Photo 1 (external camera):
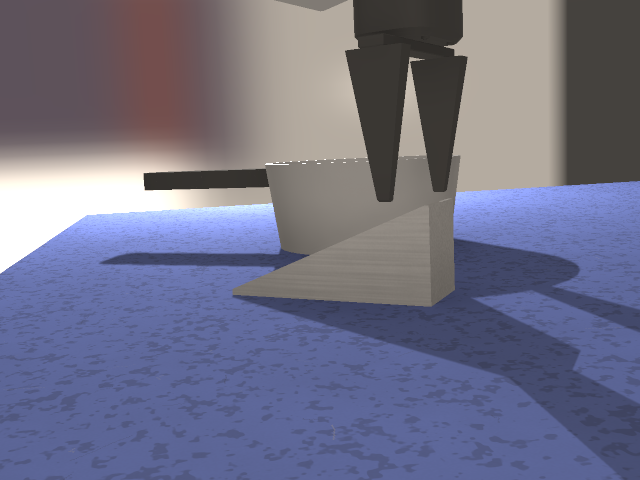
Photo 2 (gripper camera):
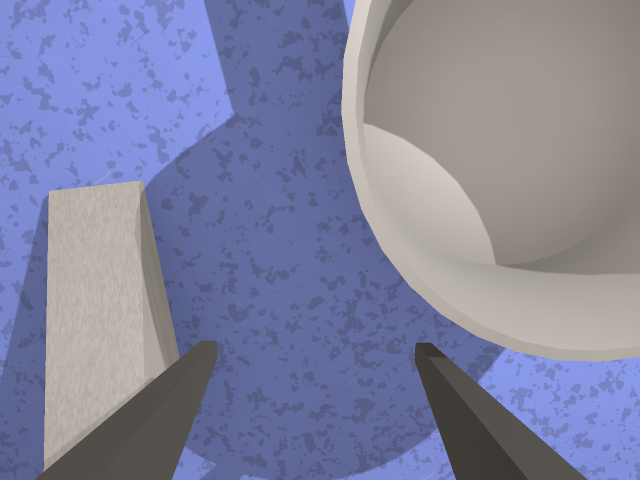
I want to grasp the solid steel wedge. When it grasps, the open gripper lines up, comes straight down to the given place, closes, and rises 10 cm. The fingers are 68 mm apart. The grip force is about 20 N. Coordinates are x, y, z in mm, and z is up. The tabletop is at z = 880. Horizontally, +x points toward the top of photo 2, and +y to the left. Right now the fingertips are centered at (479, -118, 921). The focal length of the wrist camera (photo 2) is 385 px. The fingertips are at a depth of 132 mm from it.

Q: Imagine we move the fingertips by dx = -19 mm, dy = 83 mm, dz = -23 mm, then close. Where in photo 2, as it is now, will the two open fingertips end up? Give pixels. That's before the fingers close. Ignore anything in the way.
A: (31, 363) and (197, 364)

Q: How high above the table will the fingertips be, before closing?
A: 18 mm

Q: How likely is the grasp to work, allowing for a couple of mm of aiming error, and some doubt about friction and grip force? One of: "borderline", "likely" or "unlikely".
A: likely

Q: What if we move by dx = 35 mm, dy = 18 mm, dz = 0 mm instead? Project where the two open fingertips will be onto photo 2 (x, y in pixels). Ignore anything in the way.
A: (154, 249) and (364, 252)

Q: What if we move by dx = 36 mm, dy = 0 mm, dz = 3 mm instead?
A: (208, 248) and (422, 251)

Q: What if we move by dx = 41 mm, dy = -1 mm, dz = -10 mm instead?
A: (220, 225) and (416, 227)

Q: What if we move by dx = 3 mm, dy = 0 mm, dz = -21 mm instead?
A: (231, 316) and (402, 318)
